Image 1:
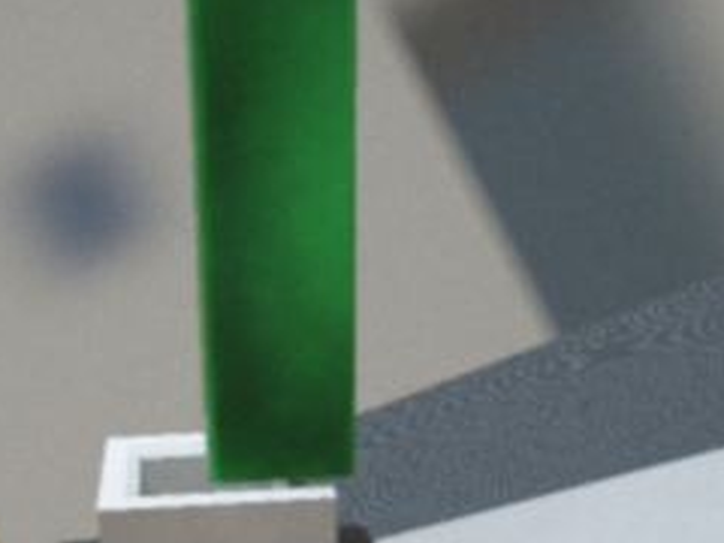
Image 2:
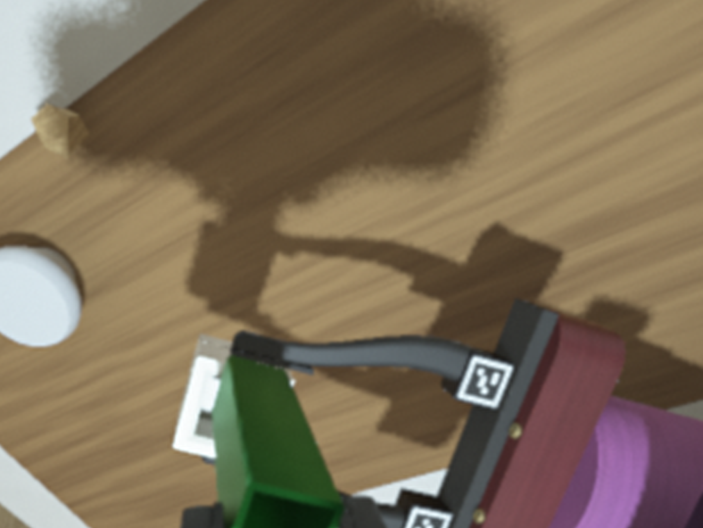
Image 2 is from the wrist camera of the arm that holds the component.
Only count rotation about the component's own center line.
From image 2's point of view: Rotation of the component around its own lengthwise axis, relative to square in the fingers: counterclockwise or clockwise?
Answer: clockwise
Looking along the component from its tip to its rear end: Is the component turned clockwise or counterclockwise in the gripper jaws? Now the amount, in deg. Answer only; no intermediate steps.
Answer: counterclockwise, 20°
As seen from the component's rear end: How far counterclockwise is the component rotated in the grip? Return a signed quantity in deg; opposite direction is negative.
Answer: -20
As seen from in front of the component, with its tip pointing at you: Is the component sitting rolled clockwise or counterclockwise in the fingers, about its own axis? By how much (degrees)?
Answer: counterclockwise, 20°
